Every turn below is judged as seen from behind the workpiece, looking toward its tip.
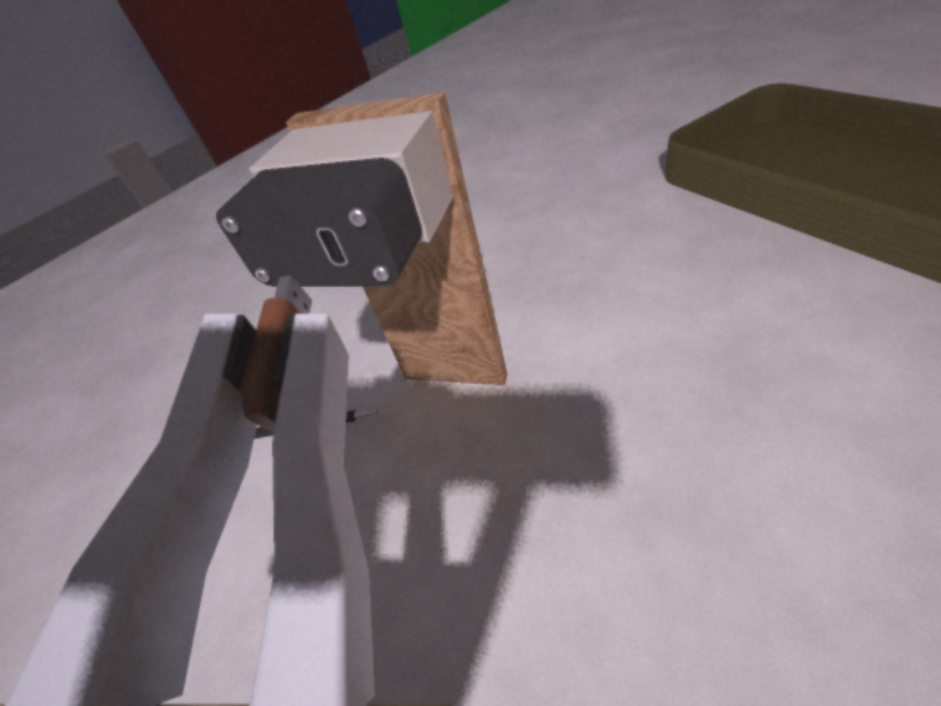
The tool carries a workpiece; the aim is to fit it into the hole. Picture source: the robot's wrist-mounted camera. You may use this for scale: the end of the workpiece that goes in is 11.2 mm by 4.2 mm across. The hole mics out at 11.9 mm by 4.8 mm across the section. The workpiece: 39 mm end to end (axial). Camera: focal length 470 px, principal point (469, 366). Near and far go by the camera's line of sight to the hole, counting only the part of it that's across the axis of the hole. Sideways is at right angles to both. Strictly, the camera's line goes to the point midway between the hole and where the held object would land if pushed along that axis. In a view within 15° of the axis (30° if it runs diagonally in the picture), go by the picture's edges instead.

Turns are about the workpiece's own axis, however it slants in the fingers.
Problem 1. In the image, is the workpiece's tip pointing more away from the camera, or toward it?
Away

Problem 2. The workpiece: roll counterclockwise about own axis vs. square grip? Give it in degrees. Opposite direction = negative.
14
